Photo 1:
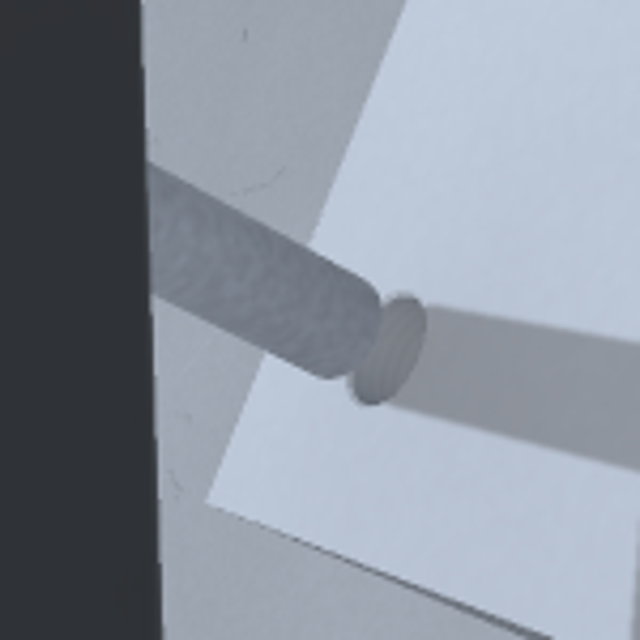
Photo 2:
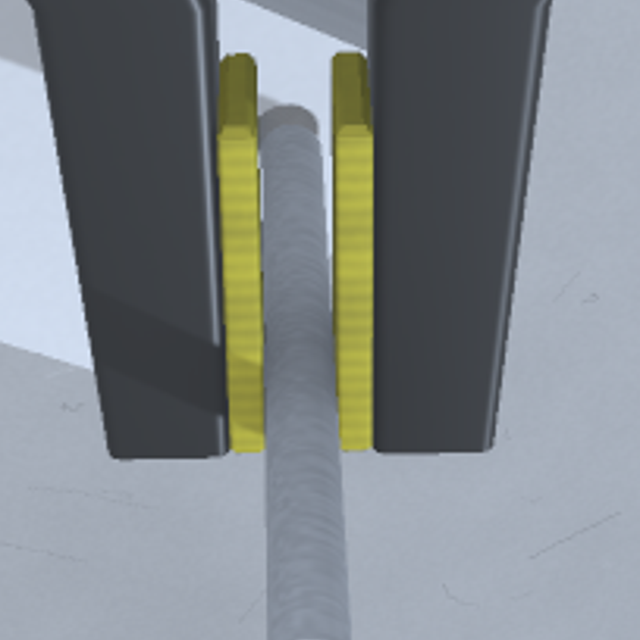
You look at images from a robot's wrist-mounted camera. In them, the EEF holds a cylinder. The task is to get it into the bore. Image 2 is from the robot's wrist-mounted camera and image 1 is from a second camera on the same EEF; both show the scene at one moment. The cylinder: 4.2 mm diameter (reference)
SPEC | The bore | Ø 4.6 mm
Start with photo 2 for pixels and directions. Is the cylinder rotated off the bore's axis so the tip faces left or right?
right

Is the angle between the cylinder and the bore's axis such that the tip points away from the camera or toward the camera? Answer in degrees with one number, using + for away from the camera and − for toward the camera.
+9
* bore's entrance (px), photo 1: (385, 348)
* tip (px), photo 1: (348, 332)
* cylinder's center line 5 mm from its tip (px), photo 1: (263, 287)
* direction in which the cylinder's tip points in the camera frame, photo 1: [0.68, 0.41, 0.61]
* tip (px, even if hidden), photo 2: (291, 147)
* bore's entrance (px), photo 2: (285, 133)
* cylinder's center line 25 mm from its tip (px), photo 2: (298, 346)
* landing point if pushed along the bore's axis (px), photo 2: (285, 133)
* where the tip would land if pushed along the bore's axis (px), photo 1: (384, 349)
